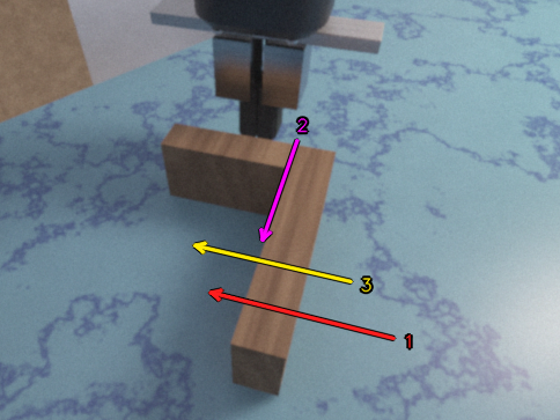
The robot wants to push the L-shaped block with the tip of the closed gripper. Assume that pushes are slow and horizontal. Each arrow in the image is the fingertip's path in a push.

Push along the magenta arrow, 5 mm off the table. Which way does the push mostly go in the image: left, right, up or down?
down

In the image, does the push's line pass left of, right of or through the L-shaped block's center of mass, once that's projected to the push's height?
Through it

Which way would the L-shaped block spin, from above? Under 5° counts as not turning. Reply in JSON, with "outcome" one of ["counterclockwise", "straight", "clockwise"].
{"outcome": "straight"}
